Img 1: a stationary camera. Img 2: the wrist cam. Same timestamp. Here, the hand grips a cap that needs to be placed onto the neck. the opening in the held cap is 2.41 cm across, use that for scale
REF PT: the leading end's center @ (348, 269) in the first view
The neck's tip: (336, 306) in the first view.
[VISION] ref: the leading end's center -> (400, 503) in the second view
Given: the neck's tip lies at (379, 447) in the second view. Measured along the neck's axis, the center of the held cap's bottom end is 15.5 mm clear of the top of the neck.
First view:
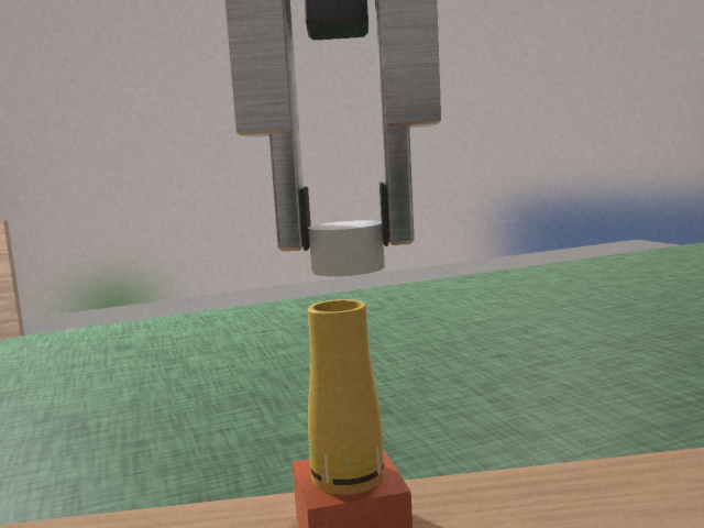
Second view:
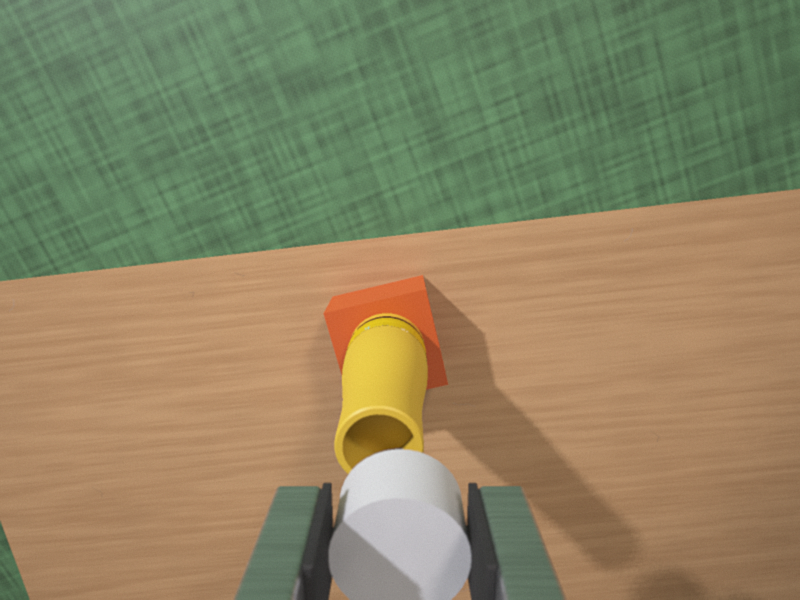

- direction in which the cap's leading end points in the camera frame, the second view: [0.02, -0.25, 0.97]
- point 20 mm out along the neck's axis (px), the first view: (333, 256)
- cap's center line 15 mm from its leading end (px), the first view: (345, 231)

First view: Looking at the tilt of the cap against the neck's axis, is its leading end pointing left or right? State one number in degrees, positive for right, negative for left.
+1
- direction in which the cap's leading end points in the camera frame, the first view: [0.07, 0.98, 0.16]
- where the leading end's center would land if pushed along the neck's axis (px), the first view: (350, 308)
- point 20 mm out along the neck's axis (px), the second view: (375, 496)
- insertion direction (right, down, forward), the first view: [0.06, 0.98, 0.16]

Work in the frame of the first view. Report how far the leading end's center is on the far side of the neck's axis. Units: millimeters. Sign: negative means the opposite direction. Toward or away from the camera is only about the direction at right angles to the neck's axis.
-5.3
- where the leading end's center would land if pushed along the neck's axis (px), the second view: (400, 465)

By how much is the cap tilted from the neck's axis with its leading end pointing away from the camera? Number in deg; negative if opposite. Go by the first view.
0
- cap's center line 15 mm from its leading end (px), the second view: (399, 550)

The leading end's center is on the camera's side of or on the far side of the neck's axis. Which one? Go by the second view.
far side

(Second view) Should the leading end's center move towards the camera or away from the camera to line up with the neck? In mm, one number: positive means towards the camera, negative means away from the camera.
+4.9
